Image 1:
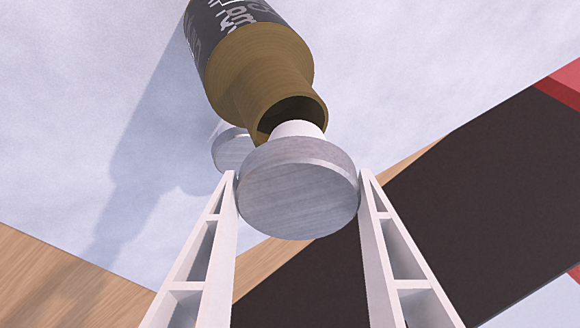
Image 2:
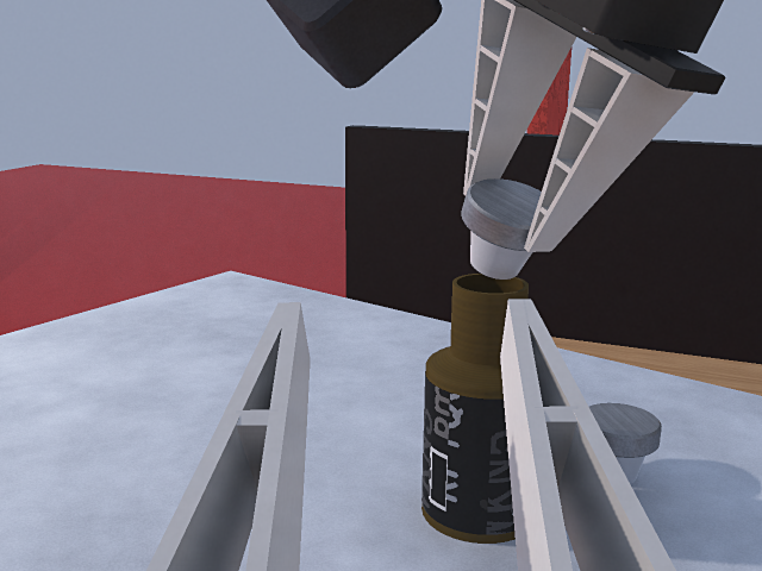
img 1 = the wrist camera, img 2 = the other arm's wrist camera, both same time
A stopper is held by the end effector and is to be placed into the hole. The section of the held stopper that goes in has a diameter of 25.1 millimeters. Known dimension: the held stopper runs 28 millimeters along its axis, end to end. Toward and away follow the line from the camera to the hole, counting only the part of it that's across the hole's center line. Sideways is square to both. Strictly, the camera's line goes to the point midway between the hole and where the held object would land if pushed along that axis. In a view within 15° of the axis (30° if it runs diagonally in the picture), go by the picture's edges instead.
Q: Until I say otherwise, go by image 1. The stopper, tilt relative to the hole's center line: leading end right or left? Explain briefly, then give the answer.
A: Leading end at [296, 142]
20 mm back along its center line: [297, 185]
If it were straight, that would be at [321, 182]
The difference has a component of 21.9 px left
At about 3.37 px/mm, that's 21.9 / 3.37 = 6.5 mm
Its tail end leans asin(6.5 / 20) = 19° that way, so its leading end points right
Answer: Right
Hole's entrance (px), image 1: [291, 128]
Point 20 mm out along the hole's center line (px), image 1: [314, 164]
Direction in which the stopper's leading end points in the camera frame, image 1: [0.01, -0.68, 0.73]
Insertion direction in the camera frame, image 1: [-0.35, -0.64, 0.68]
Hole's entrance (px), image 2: [490, 283]
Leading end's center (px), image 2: [494, 264]
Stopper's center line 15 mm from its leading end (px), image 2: [505, 231]
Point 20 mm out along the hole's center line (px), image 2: [493, 232]
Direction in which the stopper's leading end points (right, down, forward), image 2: [-0.19, 0.81, 0.56]
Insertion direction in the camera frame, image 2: [-0.01, 0.96, 0.29]
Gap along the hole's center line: 7.4 mm
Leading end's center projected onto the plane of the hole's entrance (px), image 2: [493, 283]
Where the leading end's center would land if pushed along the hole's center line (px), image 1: [289, 130]
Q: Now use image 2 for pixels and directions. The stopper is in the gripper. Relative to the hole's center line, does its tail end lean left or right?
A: Right
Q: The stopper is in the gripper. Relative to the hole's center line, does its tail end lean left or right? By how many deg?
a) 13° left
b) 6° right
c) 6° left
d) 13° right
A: d
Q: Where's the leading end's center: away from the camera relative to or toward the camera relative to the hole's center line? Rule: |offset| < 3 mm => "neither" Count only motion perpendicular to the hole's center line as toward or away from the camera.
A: neither
